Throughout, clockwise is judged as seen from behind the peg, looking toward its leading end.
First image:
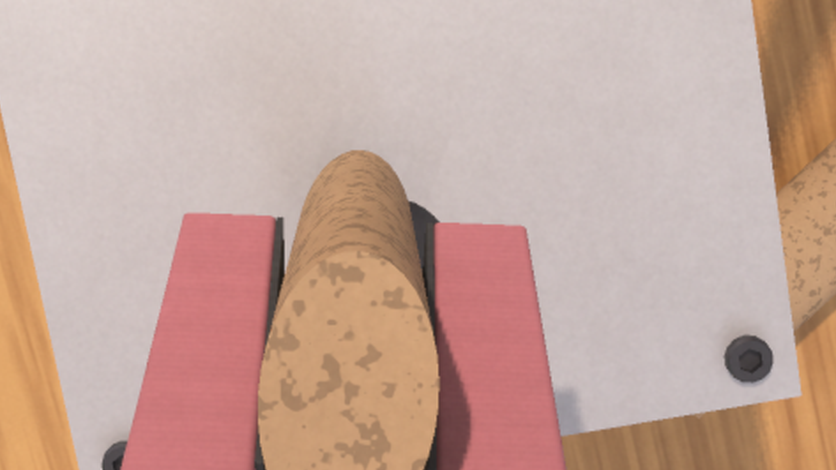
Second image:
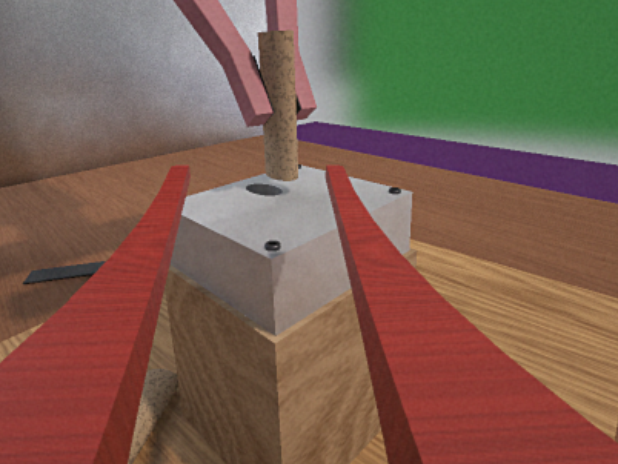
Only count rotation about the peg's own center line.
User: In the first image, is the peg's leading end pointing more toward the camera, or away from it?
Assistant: Away
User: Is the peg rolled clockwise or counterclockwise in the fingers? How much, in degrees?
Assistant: Clockwise, 2°
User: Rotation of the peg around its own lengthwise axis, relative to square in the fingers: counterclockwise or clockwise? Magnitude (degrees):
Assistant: Clockwise, 2°
